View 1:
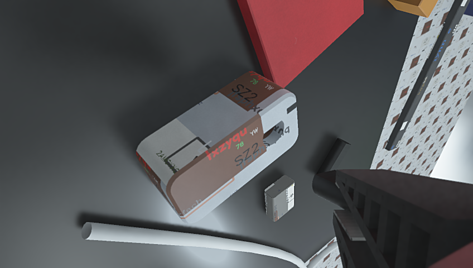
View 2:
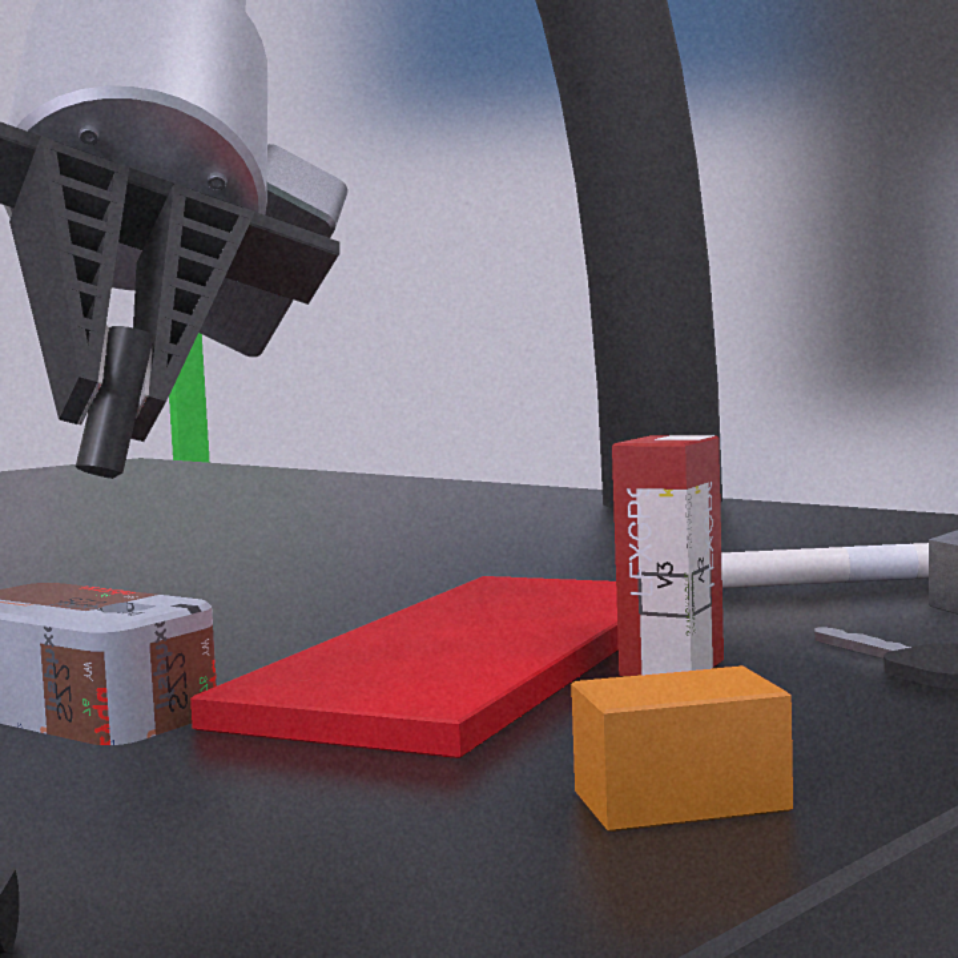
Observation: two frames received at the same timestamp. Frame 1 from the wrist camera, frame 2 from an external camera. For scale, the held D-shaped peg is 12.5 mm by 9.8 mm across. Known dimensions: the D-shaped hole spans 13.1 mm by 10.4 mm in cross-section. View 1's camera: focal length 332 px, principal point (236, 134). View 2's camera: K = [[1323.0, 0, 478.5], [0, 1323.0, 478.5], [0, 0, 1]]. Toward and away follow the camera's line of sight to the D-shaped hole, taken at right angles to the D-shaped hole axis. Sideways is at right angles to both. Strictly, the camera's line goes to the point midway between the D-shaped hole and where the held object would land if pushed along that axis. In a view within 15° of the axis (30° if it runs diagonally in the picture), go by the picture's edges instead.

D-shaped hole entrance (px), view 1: (273, 132)
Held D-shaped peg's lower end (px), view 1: (324, 180)
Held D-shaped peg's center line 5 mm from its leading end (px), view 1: (334, 185)
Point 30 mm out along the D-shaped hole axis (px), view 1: (327, 170)
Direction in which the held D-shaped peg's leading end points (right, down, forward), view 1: [-0.49, -0.21, 0.85]
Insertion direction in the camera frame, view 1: [-0.62, -0.48, 0.62]
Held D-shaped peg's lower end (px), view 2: (102, 472)
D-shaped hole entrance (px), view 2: (128, 606)
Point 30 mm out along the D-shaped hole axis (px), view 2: (119, 479)
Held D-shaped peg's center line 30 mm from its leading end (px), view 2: (130, 350)
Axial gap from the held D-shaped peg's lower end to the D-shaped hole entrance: 31.7 mm
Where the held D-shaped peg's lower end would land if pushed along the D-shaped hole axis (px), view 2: (112, 607)
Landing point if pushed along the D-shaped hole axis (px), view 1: (268, 140)

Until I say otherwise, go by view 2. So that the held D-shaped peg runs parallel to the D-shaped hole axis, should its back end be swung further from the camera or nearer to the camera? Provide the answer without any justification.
Nearer

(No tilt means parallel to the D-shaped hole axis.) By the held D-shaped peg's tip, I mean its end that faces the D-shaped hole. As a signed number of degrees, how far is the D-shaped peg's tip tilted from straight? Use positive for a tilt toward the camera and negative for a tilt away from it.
+15°

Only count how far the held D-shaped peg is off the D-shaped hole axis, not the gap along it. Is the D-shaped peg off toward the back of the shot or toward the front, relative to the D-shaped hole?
Toward the back

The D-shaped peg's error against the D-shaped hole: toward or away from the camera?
Away

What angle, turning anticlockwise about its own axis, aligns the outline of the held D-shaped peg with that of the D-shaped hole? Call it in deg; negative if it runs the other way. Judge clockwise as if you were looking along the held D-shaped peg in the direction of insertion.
26

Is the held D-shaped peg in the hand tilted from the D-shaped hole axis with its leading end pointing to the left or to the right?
Left

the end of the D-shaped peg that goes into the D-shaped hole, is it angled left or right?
left
